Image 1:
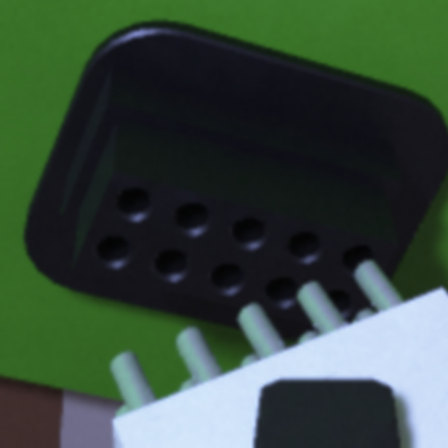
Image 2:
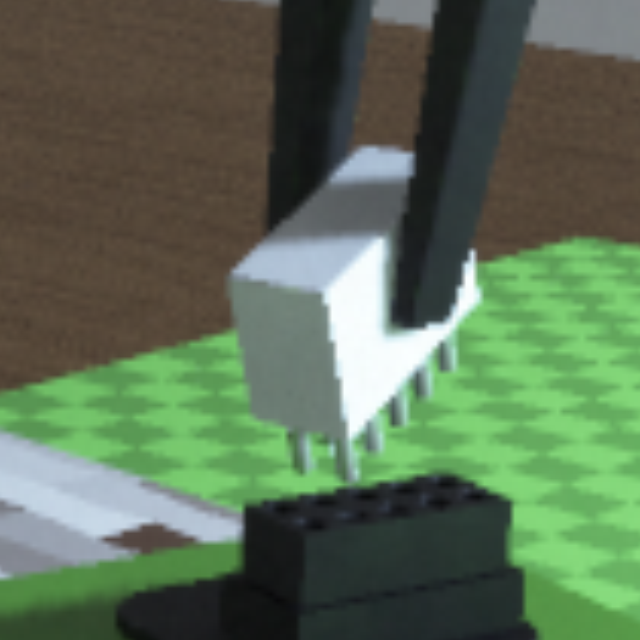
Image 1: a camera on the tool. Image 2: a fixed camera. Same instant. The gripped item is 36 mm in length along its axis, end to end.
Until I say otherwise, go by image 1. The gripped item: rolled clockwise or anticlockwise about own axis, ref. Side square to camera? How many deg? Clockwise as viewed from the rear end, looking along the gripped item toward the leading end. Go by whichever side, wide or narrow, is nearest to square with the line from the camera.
clockwise, 20°

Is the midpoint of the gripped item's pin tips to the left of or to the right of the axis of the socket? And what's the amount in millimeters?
right, 0.9 mm

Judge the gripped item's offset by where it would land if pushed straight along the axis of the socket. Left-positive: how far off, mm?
-0.9 mm

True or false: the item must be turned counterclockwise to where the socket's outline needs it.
False

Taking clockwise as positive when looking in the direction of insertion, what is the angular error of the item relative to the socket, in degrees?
-23°

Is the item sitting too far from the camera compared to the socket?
Yes

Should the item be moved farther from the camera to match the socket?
No

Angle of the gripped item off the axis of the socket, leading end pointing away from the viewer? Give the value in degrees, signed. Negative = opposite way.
-1

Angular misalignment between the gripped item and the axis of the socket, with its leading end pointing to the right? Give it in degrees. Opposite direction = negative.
-21

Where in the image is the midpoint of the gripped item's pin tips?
[251, 340]

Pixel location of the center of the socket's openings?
[238, 256]

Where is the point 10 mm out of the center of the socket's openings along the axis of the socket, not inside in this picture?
[241, 312]

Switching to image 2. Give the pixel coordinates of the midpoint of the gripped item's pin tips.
[377, 416]

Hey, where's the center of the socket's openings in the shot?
[379, 501]

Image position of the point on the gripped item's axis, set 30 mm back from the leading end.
[350, 250]

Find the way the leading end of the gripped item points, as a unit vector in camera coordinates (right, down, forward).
[0.17, 0.89, 0.42]

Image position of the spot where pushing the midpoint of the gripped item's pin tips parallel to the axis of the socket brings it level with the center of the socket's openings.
[372, 502]

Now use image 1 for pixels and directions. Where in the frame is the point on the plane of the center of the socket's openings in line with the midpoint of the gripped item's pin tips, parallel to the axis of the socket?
[245, 260]
